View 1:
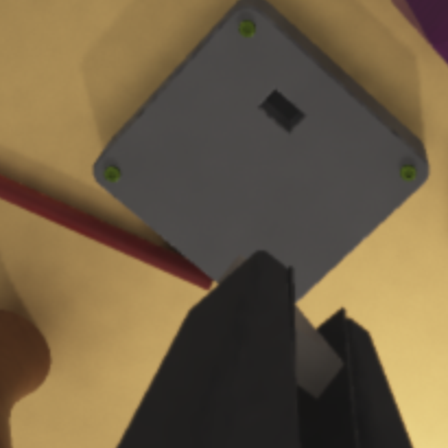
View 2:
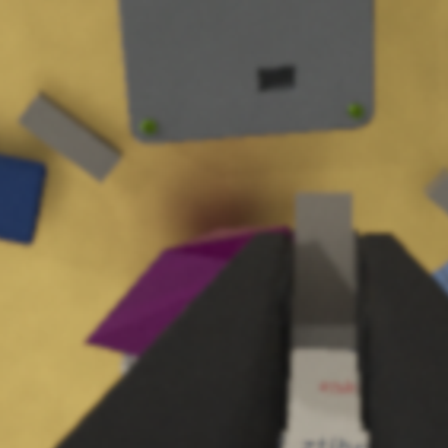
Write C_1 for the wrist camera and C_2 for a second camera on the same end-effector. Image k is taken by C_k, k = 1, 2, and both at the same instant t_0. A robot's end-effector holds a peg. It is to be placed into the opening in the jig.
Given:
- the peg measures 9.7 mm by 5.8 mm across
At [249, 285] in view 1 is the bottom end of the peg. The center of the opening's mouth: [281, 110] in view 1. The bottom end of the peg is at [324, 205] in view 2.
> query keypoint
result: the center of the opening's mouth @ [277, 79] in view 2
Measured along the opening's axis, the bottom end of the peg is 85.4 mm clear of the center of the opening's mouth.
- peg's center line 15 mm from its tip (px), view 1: [275, 320]
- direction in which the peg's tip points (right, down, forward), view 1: [-0.28, -0.13, 0.95]
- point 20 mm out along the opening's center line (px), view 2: [285, 100]
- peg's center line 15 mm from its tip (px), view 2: [324, 268]
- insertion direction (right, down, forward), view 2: [-0.14, -0.42, 0.90]
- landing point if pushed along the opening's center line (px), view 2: [277, 79]
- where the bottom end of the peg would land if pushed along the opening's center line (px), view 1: [281, 110]
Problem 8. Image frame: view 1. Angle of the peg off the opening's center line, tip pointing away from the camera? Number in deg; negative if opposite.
13
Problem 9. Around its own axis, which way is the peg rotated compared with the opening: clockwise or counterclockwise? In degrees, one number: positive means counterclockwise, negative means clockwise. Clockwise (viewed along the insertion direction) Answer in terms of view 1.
0
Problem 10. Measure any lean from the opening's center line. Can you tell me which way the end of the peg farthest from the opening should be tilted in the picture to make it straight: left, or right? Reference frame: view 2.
Right
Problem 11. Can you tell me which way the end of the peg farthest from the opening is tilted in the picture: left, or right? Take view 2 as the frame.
Left
